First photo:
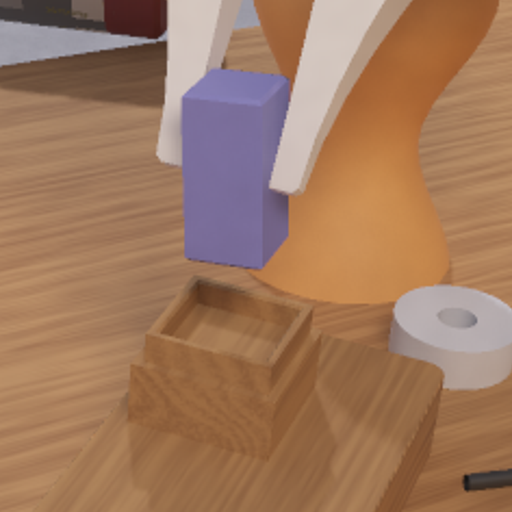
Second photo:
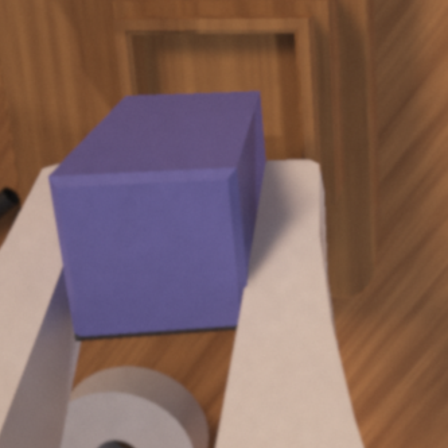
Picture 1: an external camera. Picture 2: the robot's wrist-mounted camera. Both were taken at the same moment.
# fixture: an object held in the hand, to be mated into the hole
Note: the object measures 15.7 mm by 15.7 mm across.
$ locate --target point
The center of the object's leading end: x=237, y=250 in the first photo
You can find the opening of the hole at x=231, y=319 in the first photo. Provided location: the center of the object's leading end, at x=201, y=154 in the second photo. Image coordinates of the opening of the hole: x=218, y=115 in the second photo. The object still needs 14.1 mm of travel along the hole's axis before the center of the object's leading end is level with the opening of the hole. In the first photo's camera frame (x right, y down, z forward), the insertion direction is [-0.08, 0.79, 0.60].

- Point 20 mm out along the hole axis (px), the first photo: x=240, y=229
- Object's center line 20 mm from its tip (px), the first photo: x=236, y=153
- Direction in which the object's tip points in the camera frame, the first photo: [0.01, 0.84, 0.54]
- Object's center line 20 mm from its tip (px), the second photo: x=176, y=208
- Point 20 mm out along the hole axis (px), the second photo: x=179, y=148
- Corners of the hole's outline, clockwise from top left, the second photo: x=129, y=34, x=293, y=33, x=302, y=190, x=146, y=192
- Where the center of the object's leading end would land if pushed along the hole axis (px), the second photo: x=226, y=130
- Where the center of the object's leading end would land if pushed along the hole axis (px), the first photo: x=231, y=313
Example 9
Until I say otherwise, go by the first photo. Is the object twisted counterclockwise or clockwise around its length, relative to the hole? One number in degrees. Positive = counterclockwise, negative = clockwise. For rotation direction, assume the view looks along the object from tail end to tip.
0
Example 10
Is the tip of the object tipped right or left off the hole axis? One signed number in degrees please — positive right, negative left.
6
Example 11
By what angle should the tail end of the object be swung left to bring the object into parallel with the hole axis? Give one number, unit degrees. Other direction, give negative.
-6
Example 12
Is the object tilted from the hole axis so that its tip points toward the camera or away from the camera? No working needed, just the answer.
Toward
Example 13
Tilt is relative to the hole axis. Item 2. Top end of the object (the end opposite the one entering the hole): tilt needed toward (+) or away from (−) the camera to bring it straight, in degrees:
4°
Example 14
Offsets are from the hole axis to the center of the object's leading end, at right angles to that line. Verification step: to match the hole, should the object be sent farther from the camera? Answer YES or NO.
NO
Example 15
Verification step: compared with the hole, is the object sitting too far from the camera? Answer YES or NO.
YES
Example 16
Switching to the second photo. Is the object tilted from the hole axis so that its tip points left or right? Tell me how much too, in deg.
7° left
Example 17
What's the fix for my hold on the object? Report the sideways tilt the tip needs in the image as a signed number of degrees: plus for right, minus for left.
7°
